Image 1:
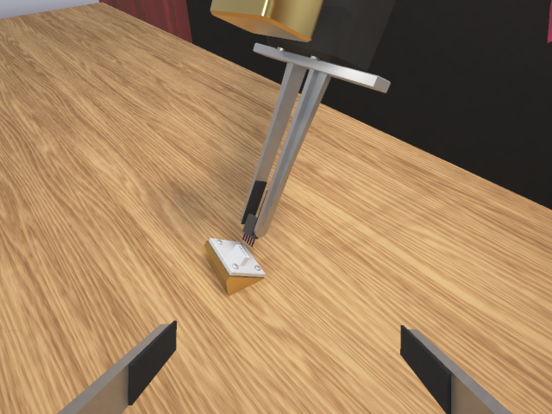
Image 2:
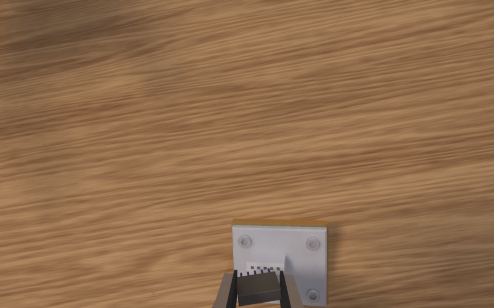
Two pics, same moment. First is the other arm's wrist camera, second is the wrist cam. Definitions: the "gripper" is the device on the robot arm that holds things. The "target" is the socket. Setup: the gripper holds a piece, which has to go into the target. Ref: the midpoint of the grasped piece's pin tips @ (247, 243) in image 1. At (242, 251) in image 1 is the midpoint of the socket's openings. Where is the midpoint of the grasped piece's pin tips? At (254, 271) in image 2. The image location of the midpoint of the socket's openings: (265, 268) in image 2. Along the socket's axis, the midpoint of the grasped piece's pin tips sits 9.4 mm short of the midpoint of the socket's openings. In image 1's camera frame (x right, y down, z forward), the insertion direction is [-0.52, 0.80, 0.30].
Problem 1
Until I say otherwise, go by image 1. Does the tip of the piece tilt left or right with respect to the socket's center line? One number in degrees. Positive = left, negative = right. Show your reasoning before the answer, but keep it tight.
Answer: Tip at (247, 243)
20 mm back along its center line: (256, 218)
If it were straight, that would be at (261, 221)
The difference has a component of 6.0 px left
At about 1.4 px/mm, that's 6.0 / 1.4 = 4.3 mm
Its tail end leans asin(4.3 / 20) = 12° that way, so its tip points right
Answer: -12

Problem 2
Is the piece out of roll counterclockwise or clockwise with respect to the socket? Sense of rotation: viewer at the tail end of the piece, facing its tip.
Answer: counterclockwise

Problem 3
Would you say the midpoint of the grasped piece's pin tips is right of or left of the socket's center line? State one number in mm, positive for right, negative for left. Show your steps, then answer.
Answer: Tip at (247, 243), socket at (242, 251)
Gap along the axis ≈ 9.4 mm
Pushed straight in, it lands at (241, 253)
Its miss has a component of 0.4 px left
Scale that way ≈ 1.34 px/mm
Offset = 0.4 / 1.34 = 0.3 mm
Answer: -0.3

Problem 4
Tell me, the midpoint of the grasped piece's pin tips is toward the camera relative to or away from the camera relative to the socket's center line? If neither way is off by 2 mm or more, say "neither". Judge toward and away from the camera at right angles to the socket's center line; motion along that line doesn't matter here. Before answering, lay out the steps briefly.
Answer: Image 1: tip at (247, 243), socket at (242, 251)
Image 2: tip at (254, 271), socket at (265, 268)
Let g be the gap along the axis, d the offset away from image 1's camera, and s the offset to the right in image 1
s ≈ -0.3 mm
In image 1 it looks 6.5 mm out along the axis: 0.9 g + 0.44 d = 6.5
In image 2 it looks -3.5 mm across the axis (right is positive): 0.83 d - 0.56 s = -3.5
Solving: g = 9.4 mm, d = -4.4 mm
Answer: toward

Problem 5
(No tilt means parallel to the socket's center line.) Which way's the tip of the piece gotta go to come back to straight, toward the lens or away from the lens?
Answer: Away

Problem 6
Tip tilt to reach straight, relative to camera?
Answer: 5° away from the camera.

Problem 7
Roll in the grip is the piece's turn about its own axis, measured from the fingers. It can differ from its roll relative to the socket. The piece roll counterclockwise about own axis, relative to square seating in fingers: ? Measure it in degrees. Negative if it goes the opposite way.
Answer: +8

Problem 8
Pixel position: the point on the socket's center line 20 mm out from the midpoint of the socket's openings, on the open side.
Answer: (256, 230)

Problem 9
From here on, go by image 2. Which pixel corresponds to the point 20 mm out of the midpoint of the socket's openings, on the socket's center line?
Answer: (258, 296)

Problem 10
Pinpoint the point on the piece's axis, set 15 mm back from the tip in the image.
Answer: (258, 290)

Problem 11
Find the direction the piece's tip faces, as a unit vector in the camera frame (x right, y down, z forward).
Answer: [-0.06, -0.07, 1.00]

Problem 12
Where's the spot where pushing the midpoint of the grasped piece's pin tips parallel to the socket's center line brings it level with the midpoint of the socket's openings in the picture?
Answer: (258, 260)

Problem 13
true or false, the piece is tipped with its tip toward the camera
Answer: false
